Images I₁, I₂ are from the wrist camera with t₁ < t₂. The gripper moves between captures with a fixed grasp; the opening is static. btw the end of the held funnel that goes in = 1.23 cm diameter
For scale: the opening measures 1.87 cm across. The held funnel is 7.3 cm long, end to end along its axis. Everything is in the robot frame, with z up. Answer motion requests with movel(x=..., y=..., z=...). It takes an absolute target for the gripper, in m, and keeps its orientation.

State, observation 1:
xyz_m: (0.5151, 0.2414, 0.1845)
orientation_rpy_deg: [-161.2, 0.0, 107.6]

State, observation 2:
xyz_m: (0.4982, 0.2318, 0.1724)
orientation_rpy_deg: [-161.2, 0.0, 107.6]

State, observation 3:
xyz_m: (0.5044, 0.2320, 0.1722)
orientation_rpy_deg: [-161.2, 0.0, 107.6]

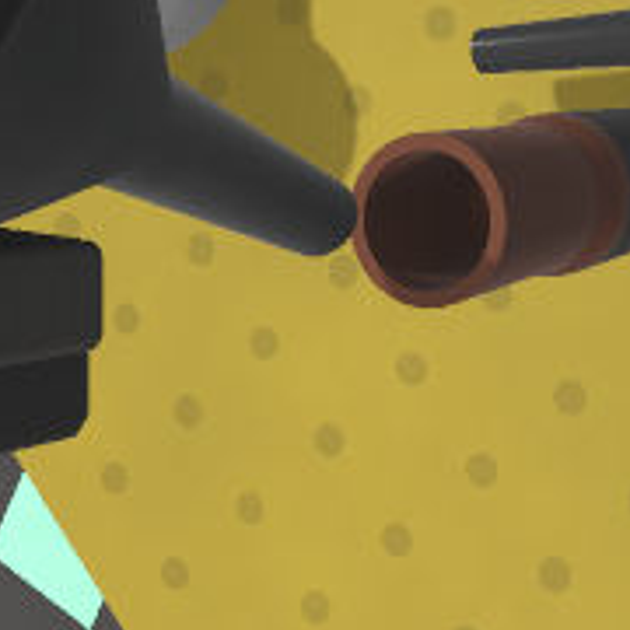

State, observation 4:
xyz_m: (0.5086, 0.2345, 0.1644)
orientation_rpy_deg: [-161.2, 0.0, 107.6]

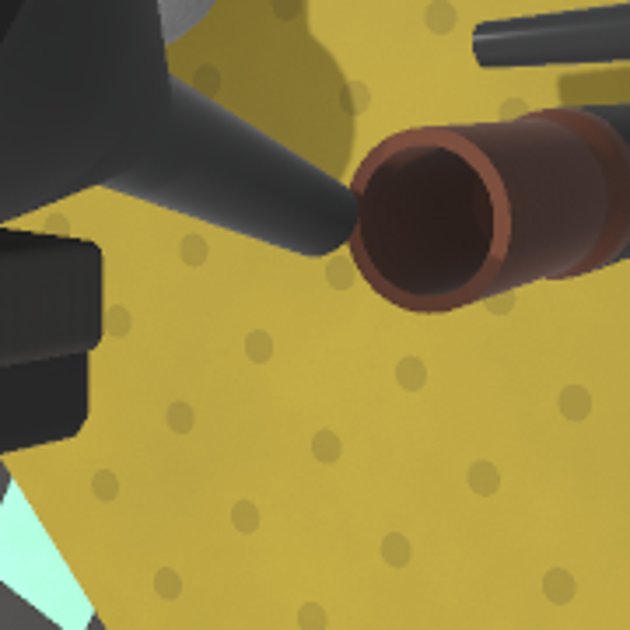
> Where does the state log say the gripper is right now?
(0.5086, 0.2345, 0.1644)

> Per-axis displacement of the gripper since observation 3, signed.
(0.0042, 0.0025, -0.0078)
